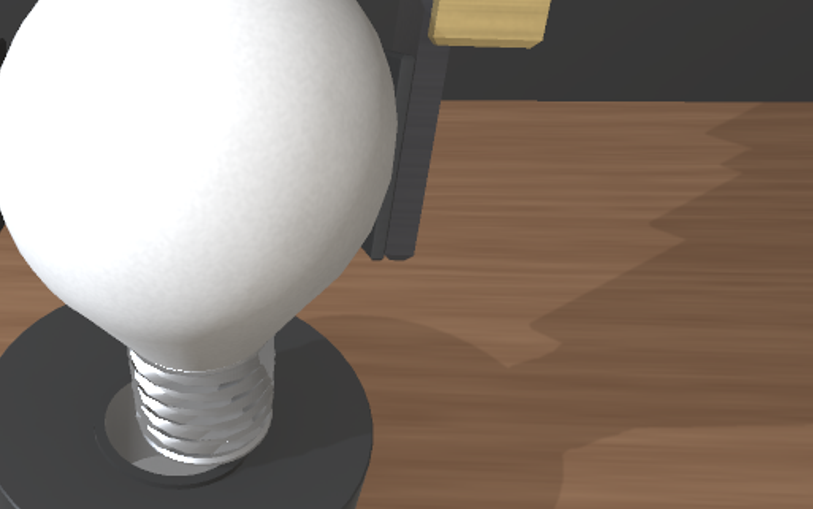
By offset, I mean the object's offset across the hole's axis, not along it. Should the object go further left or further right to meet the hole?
left

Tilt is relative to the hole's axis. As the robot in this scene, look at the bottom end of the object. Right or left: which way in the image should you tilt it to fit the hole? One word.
left
